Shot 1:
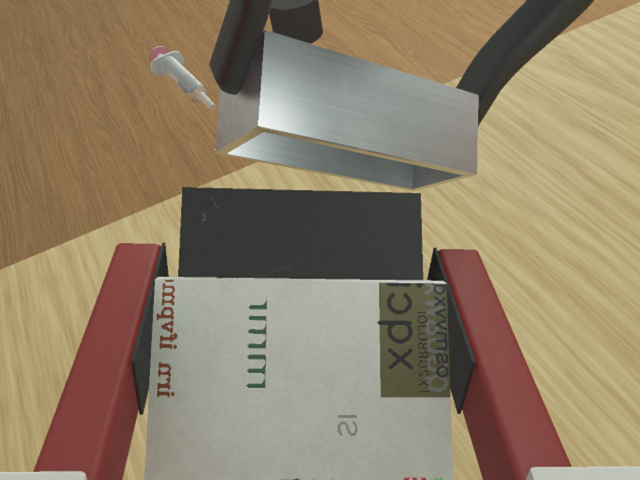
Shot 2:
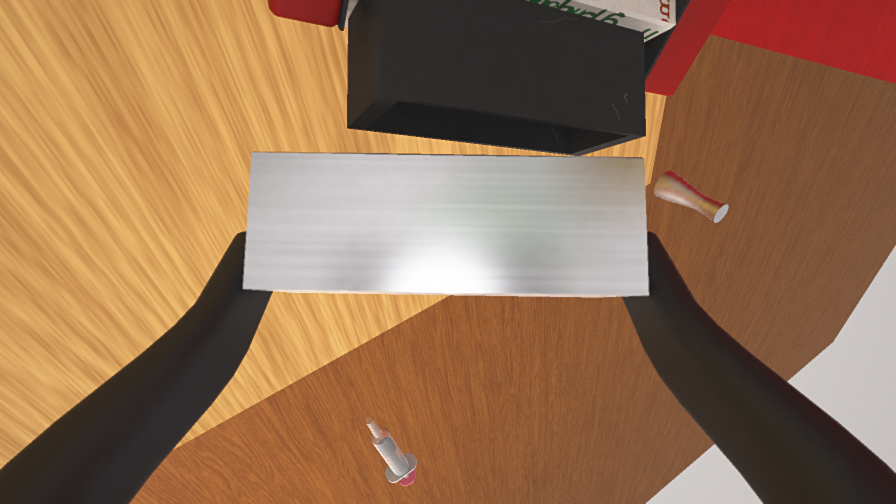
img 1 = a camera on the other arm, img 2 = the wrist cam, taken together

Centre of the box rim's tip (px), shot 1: (301, 200)
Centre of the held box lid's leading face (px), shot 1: (349, 164)
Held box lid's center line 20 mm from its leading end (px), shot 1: (352, 85)
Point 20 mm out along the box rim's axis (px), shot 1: (302, 120)
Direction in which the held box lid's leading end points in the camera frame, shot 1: [-0.05, 0.99, -0.14]
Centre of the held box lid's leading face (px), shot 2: (447, 174)
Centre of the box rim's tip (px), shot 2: (500, 132)
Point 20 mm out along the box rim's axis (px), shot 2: (501, 240)
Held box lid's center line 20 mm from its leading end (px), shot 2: (445, 290)
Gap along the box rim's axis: 0.0089 m
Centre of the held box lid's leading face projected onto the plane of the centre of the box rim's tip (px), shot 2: (447, 123)
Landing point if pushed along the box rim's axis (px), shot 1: (349, 201)

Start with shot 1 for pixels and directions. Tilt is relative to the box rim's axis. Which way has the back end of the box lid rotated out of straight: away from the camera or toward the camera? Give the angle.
Toward the camera, 3°

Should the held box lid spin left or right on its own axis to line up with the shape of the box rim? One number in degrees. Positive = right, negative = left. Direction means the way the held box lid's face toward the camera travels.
-25

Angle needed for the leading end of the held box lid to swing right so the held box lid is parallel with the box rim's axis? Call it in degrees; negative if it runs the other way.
3

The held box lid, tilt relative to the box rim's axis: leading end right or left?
Left

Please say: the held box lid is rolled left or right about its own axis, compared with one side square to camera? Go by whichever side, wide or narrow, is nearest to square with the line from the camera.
Right
